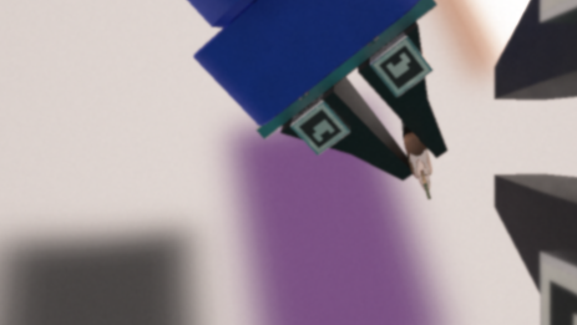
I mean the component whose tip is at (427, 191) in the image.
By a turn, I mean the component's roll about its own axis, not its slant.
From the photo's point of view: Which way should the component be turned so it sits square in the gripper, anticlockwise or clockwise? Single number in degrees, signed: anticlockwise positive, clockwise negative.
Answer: 21

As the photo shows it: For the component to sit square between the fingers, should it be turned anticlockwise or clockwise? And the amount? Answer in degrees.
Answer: anticlockwise, 21°
